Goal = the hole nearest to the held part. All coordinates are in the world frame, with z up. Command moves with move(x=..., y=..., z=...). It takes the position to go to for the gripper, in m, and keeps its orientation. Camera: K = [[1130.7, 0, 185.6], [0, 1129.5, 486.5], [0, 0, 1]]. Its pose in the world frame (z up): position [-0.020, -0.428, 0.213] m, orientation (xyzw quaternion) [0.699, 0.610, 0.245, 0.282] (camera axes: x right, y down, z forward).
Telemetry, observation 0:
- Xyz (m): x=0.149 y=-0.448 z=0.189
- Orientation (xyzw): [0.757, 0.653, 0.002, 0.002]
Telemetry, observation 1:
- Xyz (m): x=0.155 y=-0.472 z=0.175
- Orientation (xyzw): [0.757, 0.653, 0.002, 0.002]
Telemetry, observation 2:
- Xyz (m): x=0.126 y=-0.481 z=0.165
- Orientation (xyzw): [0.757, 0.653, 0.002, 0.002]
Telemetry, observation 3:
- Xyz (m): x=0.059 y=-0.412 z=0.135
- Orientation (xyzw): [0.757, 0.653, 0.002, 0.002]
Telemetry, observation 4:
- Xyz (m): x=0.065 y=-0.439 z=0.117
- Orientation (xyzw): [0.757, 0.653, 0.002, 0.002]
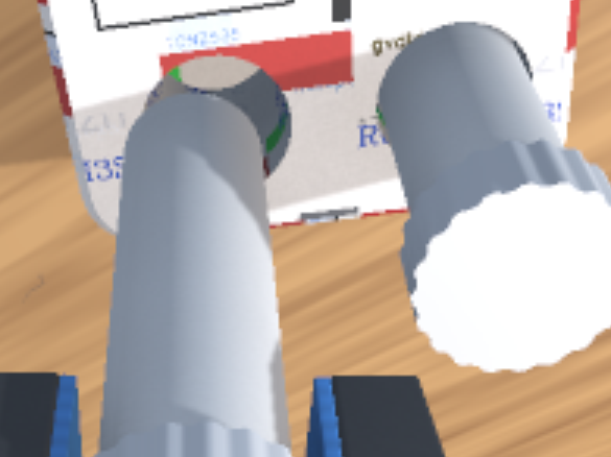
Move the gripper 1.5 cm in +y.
move(x=0.065, y=-0.424, z=0.117)

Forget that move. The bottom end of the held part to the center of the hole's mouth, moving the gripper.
move(x=0.062, y=-0.435, z=0.116)

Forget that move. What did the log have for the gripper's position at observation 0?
x=0.149 y=-0.448 z=0.189

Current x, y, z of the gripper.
x=0.065 y=-0.439 z=0.117
